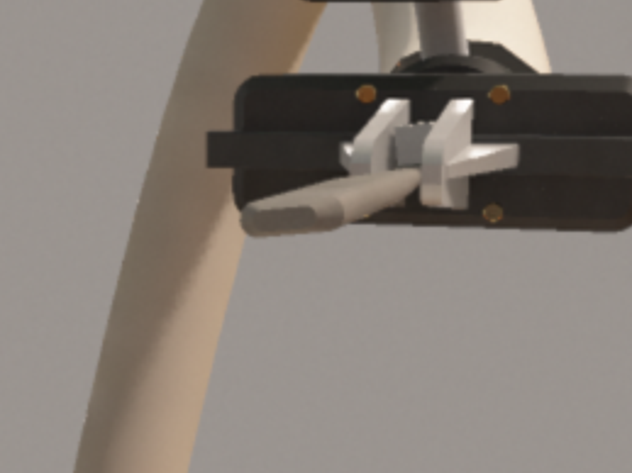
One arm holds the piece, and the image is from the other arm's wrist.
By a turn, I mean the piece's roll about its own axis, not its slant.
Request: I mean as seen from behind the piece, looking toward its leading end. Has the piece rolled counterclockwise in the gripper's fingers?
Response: no
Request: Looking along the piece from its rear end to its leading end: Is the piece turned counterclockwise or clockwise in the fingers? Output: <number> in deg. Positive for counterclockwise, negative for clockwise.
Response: -7
